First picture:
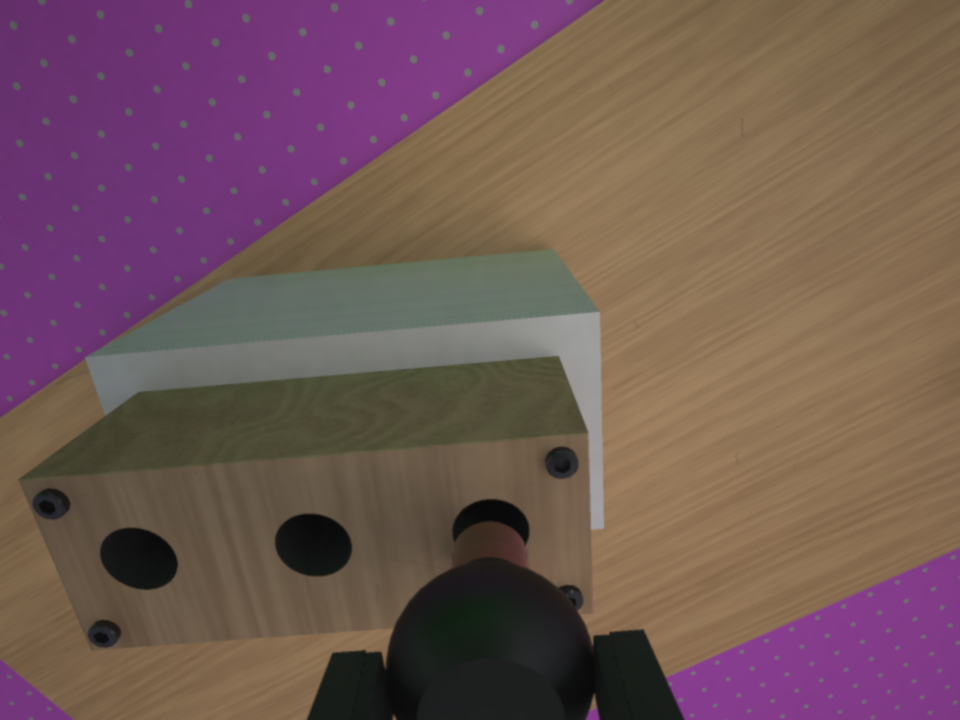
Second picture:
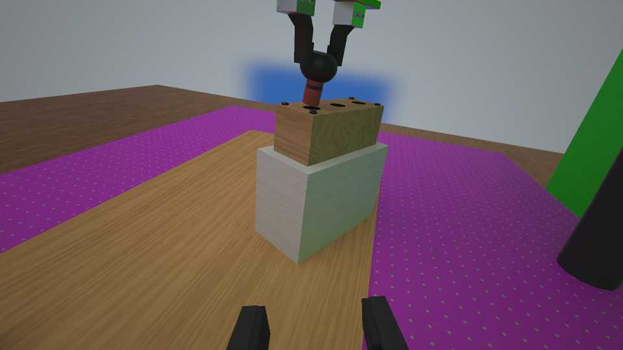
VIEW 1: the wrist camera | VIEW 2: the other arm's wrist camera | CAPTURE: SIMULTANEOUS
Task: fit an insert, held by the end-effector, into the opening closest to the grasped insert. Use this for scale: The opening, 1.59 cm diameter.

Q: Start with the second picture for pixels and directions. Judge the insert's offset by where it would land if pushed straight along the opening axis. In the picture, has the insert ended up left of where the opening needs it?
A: Yes
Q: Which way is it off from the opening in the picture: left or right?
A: Left
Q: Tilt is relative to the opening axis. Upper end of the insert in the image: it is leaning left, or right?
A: right
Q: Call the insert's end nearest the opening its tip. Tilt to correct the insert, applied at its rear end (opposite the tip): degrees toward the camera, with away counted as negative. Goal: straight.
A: -5°
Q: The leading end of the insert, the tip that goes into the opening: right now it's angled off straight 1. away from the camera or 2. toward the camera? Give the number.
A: 1
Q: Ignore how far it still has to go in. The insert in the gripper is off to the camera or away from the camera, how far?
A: Away from the camera, 2.2 mm.
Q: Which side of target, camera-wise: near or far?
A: Far.
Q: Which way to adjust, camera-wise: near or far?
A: Near.
